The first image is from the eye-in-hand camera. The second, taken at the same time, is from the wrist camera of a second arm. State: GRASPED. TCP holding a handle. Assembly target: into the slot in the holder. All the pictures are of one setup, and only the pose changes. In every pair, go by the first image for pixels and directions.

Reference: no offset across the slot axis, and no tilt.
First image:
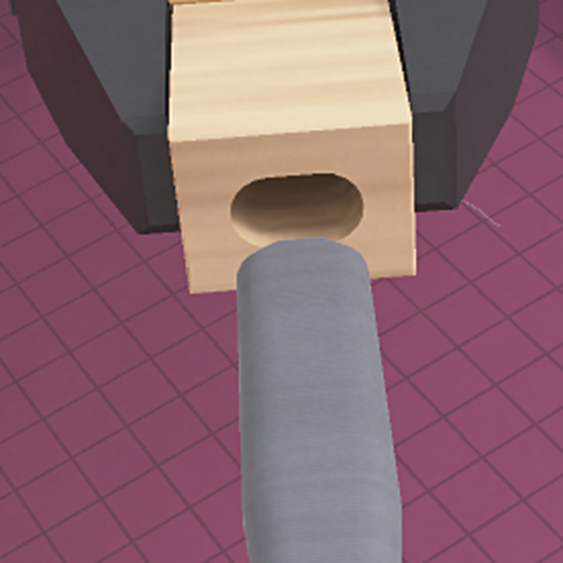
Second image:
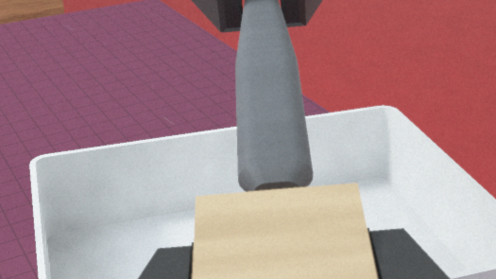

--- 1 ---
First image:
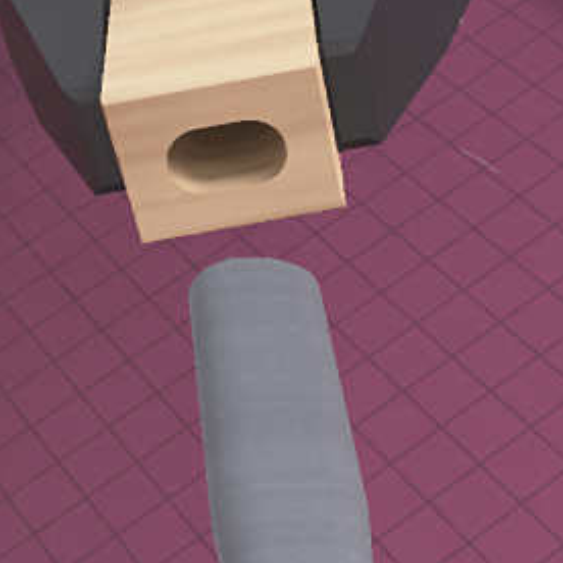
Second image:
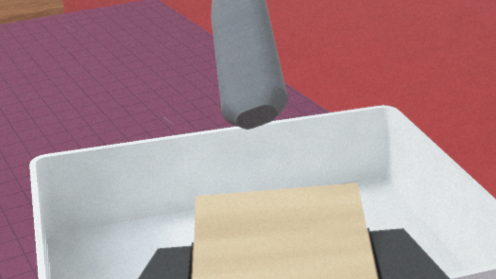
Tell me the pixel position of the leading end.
(251, 277)

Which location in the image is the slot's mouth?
(226, 157)

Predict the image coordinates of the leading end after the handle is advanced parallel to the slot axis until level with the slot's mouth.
(246, 141)
